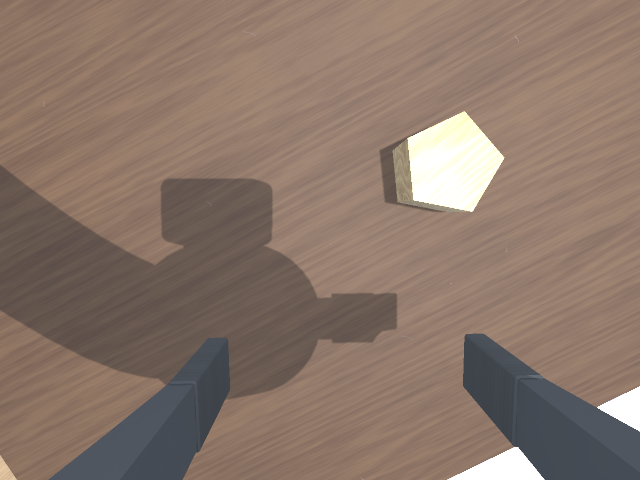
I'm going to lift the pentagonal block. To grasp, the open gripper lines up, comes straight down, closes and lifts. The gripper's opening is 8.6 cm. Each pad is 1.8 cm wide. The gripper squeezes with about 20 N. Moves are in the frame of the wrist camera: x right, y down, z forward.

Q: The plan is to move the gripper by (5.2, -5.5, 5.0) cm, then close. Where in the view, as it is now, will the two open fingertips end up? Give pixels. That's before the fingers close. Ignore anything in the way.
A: (355, 223) and (515, 221)

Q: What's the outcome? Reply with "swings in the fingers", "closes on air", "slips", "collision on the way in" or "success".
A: slips

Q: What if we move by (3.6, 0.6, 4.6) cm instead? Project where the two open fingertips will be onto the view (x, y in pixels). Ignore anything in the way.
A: (325, 339) and (490, 336)

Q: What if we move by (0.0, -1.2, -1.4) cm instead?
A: (216, 346) and (484, 342)

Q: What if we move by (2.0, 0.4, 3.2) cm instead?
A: (291, 344) and (472, 341)

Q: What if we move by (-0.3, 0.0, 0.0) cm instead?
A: (221, 364) and (453, 360)

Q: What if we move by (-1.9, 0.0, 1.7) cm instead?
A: (196, 348) and (399, 344)

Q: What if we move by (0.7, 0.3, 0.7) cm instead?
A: (253, 364) and (473, 361)
